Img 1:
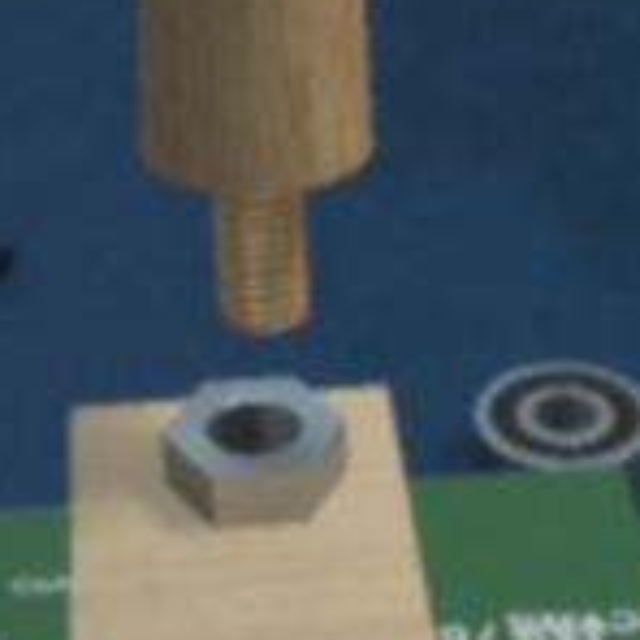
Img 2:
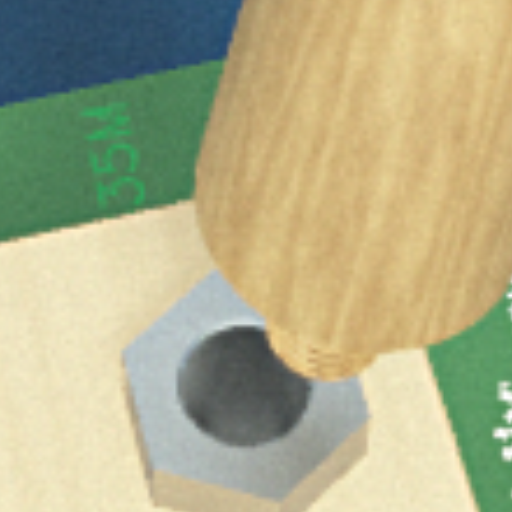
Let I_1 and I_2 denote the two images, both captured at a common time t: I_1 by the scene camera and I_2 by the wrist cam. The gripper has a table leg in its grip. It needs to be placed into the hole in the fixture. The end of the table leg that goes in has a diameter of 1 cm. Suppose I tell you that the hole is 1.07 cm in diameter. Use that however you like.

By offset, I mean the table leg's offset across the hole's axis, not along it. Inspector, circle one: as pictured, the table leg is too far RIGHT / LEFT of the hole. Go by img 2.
Right
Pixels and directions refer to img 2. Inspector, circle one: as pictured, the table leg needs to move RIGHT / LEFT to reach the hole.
Left
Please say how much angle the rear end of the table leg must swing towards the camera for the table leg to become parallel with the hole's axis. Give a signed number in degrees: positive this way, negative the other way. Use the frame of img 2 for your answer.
1.0
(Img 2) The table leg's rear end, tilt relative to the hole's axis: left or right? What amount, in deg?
Right, 4.8 degrees
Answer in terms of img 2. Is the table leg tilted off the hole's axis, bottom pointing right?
No
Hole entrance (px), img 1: [253, 425]
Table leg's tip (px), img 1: [263, 313]
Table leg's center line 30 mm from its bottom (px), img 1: [253, 61]
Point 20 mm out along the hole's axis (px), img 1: [245, 275]
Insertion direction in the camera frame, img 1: [0.01, 0.79, 0.61]
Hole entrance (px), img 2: [245, 383]
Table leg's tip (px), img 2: [325, 326]
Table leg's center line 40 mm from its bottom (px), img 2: [403, 56]
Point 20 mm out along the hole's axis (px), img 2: [252, 268]
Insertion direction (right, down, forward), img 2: [-0.03, 0.62, 0.79]
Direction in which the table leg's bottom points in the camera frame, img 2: [-0.11, 0.62, 0.78]
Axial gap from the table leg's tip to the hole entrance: 11.4 mm
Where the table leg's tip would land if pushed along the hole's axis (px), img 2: [318, 389]
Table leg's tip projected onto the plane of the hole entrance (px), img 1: [268, 396]
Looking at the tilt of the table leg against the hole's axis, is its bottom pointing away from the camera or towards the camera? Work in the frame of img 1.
Towards
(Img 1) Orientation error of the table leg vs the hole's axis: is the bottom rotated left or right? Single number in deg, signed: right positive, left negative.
-0.5
